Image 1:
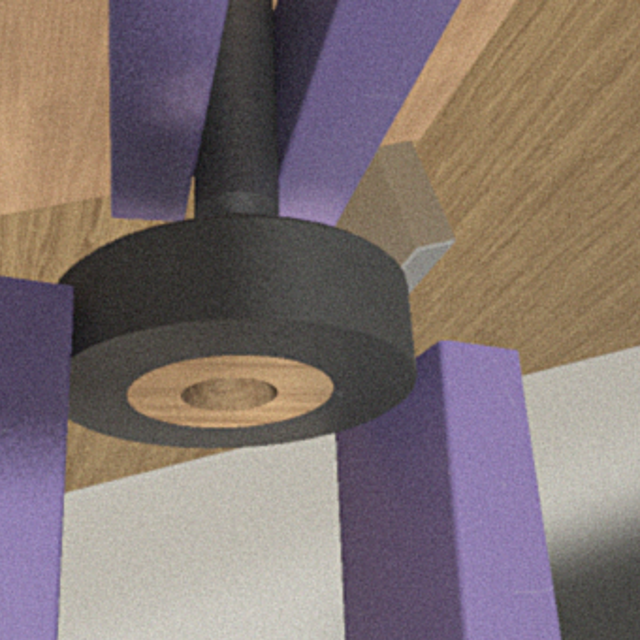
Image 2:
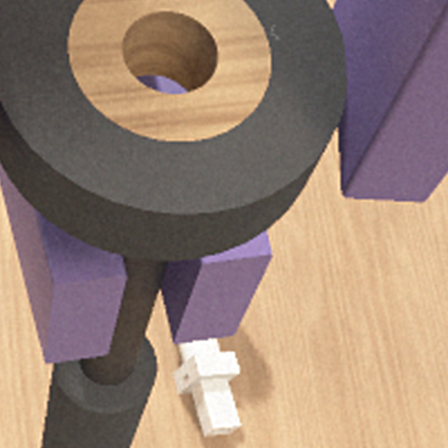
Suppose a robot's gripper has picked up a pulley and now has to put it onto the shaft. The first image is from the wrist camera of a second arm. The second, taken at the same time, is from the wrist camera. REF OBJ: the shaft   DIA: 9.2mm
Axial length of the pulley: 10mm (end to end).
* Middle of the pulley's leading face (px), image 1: (225, 302)
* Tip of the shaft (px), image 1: (236, 228)
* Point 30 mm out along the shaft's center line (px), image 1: (240, 498)
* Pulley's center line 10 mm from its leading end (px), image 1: (229, 394)
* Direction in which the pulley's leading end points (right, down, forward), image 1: [0.00, -0.95, 0.30]
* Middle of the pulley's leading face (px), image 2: (153, 113)
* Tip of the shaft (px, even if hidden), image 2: (155, 171)
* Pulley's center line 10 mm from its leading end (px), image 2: (170, 52)
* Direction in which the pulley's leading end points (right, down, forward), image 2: [-0.10, 0.29, 0.95]
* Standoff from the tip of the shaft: 10 mm
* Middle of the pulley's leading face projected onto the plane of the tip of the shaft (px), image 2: (141, 163)
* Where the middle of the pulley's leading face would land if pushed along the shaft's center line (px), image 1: (225, 221)

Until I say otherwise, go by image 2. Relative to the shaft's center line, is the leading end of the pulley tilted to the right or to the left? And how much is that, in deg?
2° left

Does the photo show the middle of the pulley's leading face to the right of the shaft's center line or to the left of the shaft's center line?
Left

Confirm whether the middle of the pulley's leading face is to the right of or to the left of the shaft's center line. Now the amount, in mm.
2 mm left

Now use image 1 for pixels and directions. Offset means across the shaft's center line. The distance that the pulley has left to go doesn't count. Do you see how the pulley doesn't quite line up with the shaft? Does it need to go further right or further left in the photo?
It needs to go further right.

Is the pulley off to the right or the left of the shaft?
It's off to the left.
